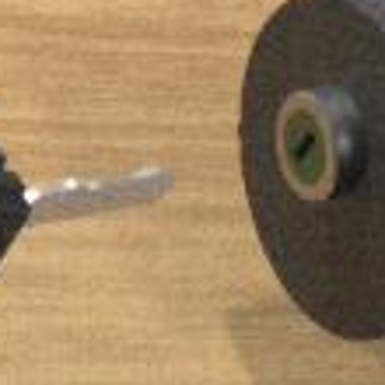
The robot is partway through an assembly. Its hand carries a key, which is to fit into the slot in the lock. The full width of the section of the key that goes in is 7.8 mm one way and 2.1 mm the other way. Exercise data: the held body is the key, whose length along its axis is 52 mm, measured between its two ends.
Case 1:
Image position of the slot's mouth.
(304, 147)
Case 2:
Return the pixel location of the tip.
(171, 178)
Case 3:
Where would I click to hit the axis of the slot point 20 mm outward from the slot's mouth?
(199, 167)
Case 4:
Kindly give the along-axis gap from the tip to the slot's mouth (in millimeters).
24.5 mm
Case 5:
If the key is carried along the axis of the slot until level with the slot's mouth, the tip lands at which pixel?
(299, 153)
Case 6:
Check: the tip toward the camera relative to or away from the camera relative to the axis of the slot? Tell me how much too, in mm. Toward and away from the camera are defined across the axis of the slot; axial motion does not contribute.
away, 2.0 mm
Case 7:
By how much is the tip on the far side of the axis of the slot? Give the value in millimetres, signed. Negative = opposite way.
2.0
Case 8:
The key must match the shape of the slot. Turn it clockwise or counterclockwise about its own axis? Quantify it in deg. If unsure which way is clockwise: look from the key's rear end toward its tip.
Can't tell exactly from this view: probably between 50 deg clockwise and 14 deg clockwise. A closer look or another angle would help.
